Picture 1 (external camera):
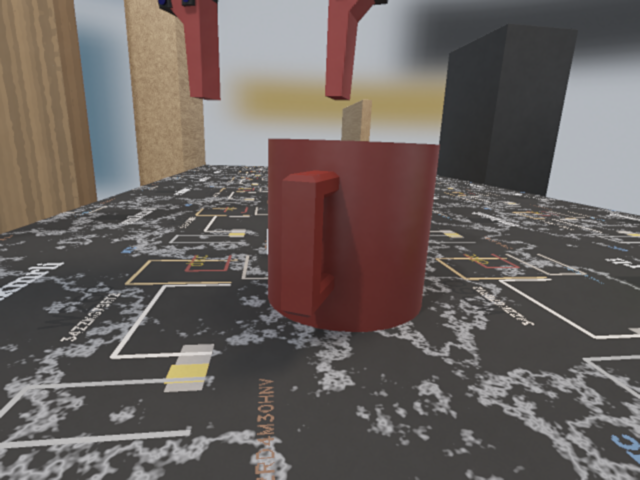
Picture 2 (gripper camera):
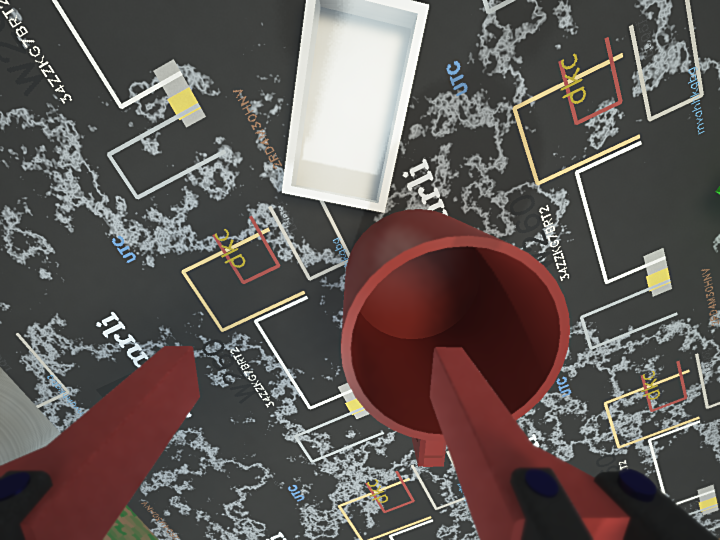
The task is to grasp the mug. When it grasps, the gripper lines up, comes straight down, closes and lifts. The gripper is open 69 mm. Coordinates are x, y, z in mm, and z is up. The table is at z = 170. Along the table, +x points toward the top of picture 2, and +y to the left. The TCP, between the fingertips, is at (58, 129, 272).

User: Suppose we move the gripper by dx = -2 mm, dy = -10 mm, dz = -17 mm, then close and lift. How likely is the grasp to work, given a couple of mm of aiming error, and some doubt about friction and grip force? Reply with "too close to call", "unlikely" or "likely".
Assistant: unlikely
